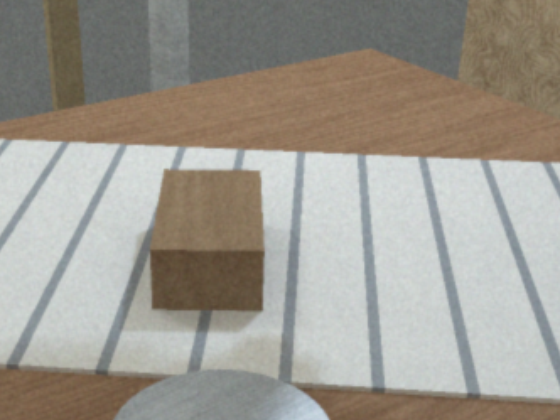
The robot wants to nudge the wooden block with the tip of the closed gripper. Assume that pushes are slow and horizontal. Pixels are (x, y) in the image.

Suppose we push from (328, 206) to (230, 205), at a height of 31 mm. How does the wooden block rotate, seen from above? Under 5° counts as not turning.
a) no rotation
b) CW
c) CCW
c
